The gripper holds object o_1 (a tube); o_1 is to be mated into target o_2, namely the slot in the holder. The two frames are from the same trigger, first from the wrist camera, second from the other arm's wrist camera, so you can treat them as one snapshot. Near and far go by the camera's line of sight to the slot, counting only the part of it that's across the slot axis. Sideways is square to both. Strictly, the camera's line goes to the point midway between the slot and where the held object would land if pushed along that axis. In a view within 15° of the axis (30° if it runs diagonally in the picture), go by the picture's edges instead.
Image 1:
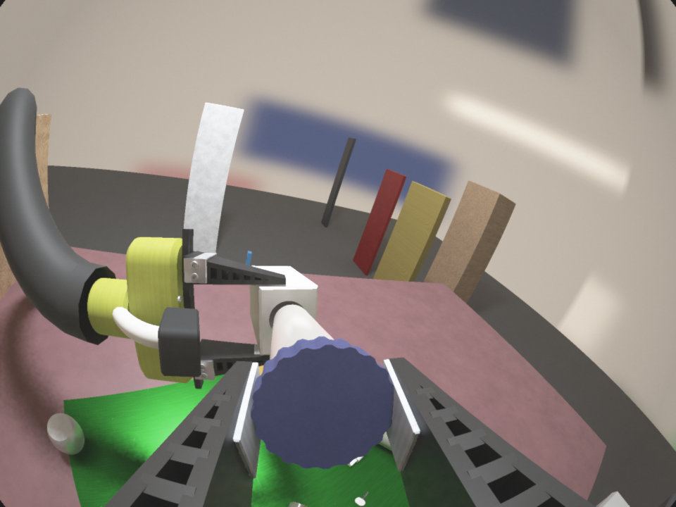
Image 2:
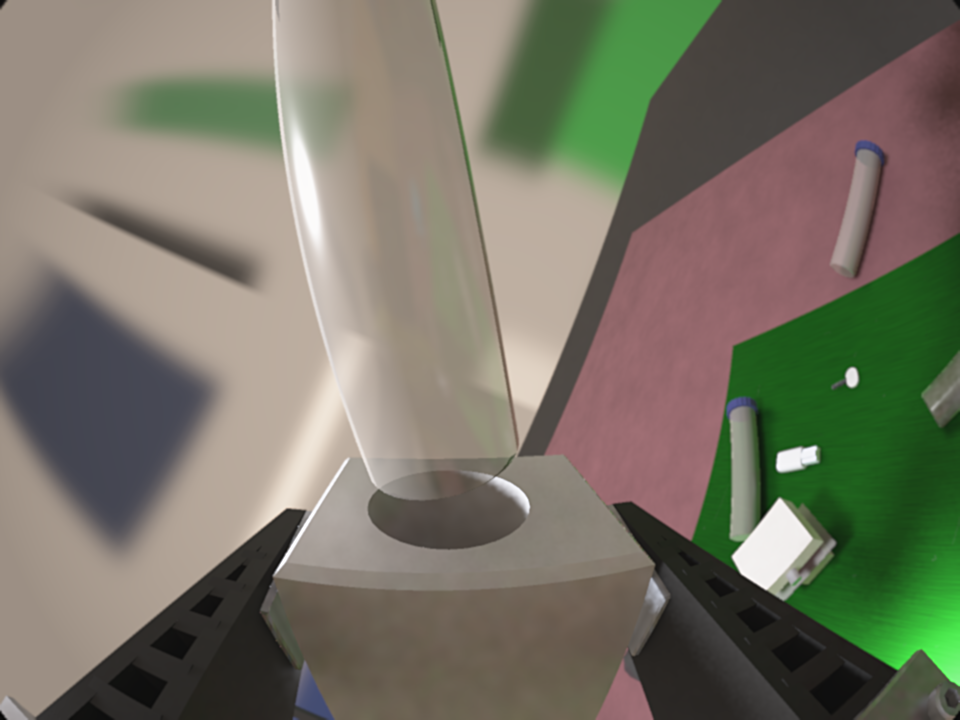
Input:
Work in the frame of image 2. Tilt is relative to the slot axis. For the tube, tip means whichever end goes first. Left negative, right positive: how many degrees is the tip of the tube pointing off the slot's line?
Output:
12°

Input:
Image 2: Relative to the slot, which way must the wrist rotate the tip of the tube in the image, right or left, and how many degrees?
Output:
Left, 12 degrees

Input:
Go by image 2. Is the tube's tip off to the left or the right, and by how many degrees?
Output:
The right, 12°

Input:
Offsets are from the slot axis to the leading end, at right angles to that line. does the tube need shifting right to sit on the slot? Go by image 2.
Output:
yes

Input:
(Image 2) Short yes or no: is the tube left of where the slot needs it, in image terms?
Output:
Yes

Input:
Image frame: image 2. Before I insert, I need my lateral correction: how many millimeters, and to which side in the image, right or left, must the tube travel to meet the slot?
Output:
1 mm, right

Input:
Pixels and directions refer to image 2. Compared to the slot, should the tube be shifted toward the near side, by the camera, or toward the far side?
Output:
Toward the near side, 1 mm.

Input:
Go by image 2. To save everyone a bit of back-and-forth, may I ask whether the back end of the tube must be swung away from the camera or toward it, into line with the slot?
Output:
Away

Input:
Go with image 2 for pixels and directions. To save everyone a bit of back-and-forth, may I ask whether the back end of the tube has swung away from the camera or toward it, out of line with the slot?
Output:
Toward
